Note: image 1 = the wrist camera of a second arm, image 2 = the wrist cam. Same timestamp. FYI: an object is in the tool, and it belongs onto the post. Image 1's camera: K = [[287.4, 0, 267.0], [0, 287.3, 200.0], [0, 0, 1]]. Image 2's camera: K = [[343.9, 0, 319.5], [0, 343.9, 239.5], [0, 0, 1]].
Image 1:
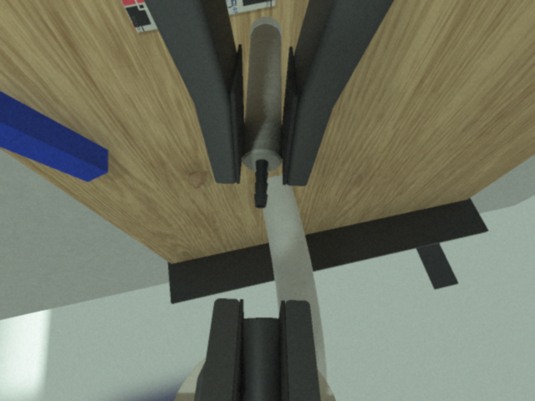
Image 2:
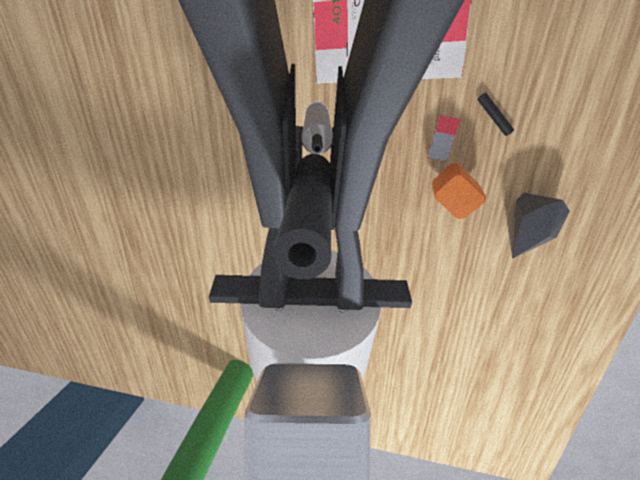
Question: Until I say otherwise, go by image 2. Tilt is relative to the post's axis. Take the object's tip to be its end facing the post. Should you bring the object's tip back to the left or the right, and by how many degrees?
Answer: The left, 2°
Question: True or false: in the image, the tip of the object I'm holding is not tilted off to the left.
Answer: True
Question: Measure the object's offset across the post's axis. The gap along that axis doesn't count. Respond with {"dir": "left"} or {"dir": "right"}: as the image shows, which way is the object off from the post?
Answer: {"dir": "left"}
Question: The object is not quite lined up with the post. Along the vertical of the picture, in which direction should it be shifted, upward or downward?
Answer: Downward
